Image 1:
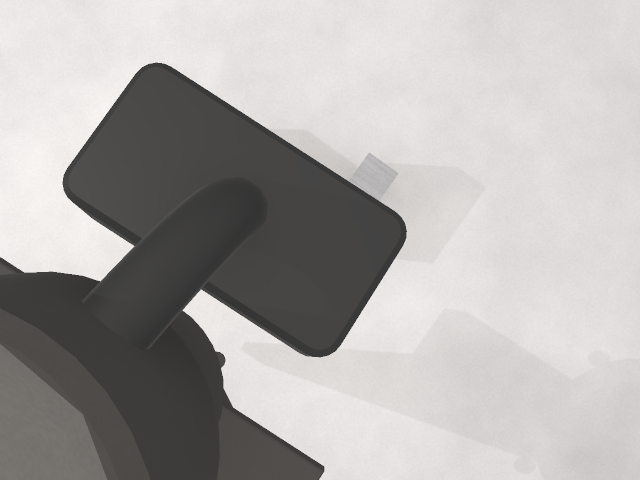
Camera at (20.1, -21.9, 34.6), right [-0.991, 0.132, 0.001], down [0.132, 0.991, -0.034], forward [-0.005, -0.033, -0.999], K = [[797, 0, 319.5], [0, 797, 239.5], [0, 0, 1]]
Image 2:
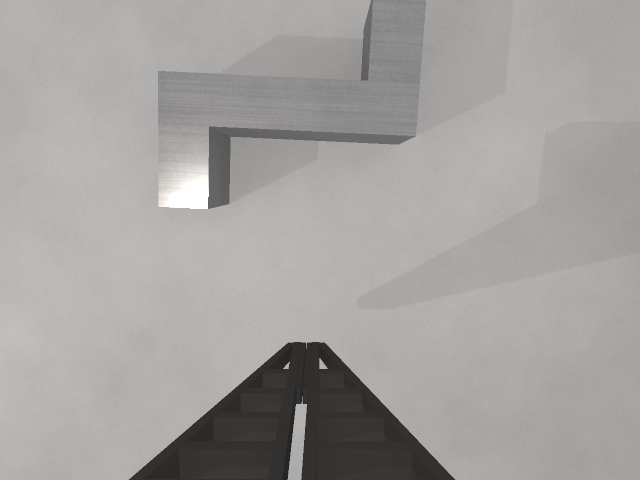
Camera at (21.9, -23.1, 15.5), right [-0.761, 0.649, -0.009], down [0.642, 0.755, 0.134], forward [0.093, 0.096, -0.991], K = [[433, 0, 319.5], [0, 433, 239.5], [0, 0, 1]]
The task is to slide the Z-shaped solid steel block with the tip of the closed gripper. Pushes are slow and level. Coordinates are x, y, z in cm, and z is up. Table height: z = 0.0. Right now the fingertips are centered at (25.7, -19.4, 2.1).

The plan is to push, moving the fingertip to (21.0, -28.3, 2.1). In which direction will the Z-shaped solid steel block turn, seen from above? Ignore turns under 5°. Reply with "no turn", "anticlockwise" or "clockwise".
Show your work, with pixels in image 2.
The push goes from (306, 348) to (230, 27).
In image 2, it goes mostly up.
The center of mass is at (291, 111).
The push's line passes left of the center of mass.
Pushing up, left of the center of mass, turns it clockwise.
Answer: clockwise
